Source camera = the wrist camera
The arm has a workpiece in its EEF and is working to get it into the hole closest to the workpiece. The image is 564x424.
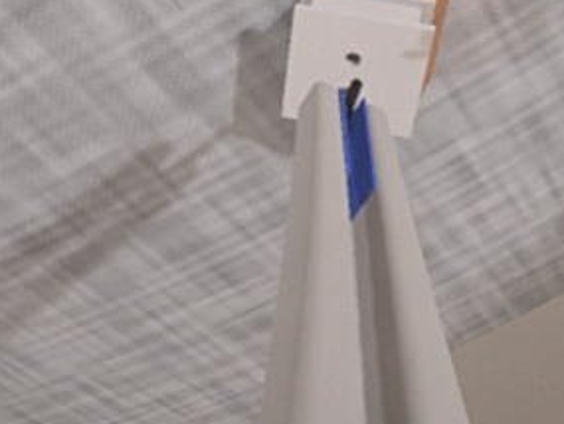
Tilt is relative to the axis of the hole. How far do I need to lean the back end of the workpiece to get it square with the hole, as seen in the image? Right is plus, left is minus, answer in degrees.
7°

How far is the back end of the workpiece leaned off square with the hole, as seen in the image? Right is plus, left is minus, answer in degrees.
-7°

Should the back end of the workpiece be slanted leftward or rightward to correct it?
It should be slanted rightward.

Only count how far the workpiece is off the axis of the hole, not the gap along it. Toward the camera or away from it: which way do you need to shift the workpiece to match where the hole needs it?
Away

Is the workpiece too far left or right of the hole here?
right

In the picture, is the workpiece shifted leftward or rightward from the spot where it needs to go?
It's shifted rightward.
